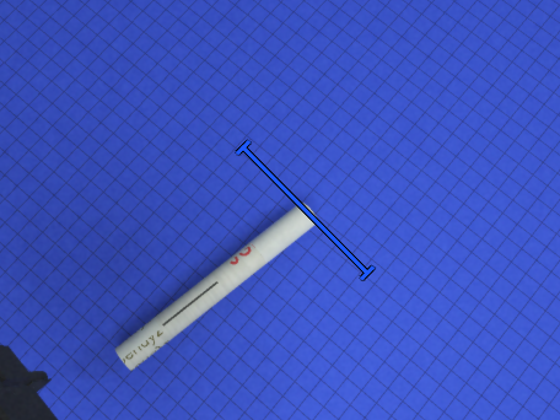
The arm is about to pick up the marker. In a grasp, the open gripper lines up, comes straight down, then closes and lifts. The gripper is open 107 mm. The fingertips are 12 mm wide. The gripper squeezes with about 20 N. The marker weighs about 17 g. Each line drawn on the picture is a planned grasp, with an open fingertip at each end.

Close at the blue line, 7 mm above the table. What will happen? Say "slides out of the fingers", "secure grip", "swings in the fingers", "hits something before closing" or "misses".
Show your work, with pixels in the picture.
Open fingertips: (243, 147) and (367, 273)
Way in: clear.
The fingers overlap it by 9 mm from their tips.
Width at the pads: 15 mm
Once gripped, the pads press on it head-on.
Weight: about 17 g
Center of mass: (218, 284), 68 mm horizontally from the middle of where it's gripped
The pads can hold that.
Answer: secure grip
